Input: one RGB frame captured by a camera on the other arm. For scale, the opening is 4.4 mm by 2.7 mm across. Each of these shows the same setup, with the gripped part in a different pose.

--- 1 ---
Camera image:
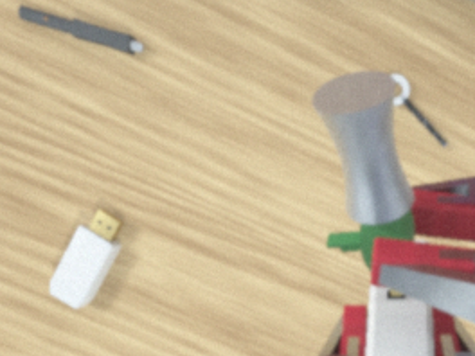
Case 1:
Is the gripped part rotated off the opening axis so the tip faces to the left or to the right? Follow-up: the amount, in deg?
right, 10°
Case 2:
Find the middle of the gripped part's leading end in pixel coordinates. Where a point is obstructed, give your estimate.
(401, 291)

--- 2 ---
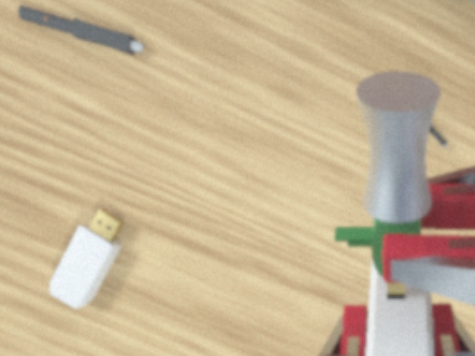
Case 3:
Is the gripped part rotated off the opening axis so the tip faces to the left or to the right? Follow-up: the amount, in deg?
0°
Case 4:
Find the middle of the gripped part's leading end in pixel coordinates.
(396, 290)

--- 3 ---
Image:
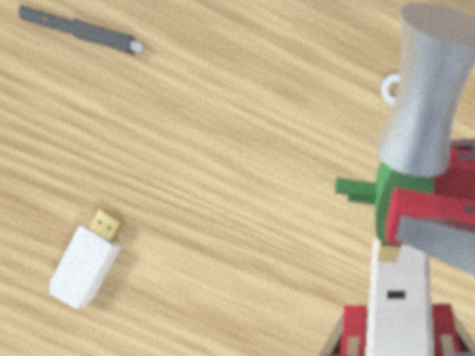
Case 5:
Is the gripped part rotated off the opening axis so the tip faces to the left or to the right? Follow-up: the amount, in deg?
left, 11°
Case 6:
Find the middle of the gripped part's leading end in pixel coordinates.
(386, 258)

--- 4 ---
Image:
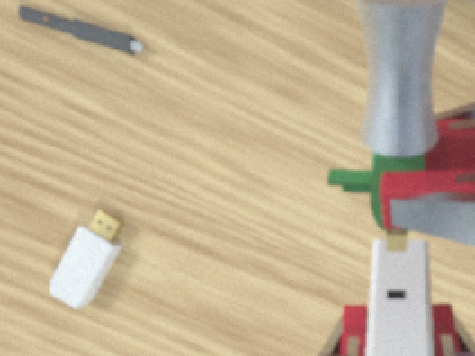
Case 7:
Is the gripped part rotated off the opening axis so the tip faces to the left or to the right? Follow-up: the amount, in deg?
left, 1°
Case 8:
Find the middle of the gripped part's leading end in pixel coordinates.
(396, 247)

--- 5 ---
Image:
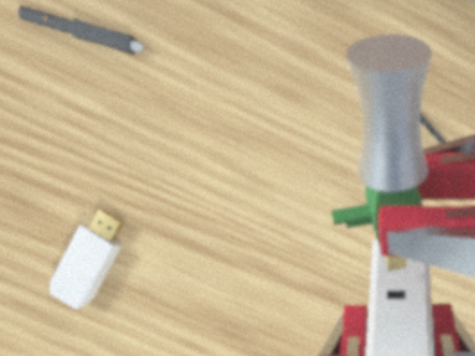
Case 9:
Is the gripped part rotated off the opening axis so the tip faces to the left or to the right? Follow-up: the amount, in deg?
right, 2°
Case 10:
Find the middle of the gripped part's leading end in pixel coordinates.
(396, 266)
